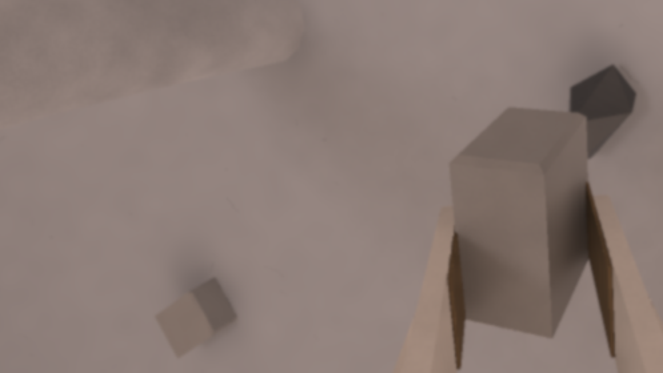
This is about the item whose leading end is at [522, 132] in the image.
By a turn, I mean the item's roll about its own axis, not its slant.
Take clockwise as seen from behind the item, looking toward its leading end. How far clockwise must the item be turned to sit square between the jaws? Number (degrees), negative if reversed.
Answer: 23

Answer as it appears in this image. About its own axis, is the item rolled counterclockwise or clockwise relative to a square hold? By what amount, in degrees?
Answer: Clockwise, 23°

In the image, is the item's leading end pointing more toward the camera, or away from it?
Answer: Toward

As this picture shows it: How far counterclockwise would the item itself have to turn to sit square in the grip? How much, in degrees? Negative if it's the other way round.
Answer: 23
